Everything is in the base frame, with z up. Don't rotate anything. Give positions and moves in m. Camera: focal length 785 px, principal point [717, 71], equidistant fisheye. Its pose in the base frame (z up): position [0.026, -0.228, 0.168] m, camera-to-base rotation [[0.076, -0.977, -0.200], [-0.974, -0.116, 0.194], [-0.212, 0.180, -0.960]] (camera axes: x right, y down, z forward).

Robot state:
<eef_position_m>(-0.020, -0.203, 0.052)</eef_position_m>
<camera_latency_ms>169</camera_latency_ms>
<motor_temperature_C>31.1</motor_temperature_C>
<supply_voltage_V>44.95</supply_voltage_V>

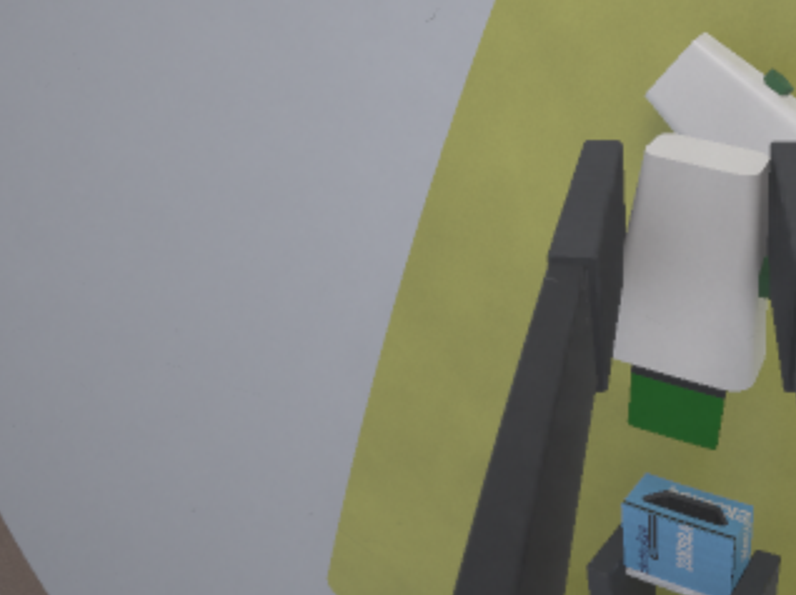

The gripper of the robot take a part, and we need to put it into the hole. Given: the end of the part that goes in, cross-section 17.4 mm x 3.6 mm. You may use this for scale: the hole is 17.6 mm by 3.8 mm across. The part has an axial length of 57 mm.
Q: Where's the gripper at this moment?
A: (-0.020, -0.203, 0.052)
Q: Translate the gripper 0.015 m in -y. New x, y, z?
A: (-0.020, -0.218, 0.052)
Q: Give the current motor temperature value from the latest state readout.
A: 31.1 C
